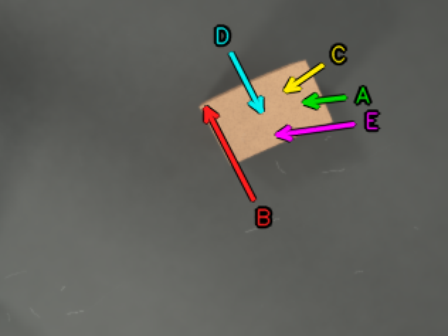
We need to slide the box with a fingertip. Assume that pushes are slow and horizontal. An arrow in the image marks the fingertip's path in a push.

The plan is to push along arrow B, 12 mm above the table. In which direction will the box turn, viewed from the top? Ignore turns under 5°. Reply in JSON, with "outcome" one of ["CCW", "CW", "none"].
{"outcome": "CW"}
